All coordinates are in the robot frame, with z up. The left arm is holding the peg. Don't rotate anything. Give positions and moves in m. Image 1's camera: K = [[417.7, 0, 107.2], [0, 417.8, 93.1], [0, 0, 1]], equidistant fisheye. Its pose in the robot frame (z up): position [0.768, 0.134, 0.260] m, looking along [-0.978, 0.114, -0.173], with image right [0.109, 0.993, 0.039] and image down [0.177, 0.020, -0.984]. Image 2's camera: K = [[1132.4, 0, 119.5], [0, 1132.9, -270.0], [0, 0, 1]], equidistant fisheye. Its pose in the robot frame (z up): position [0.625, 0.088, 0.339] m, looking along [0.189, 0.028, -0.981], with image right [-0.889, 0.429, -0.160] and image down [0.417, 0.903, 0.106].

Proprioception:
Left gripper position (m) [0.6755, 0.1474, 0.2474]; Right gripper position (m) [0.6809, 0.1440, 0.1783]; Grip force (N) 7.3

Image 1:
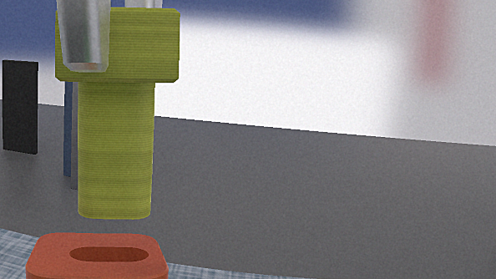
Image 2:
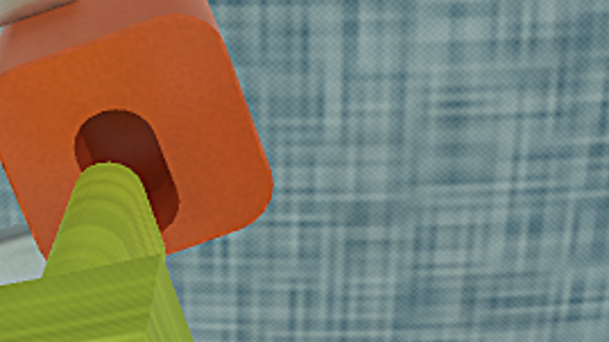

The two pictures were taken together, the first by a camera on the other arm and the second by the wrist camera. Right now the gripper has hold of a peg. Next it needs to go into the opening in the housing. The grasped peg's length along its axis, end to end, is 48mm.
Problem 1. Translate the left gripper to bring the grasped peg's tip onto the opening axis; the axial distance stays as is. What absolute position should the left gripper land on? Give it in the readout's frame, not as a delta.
[0.6738, 0.1465, 0.2470]
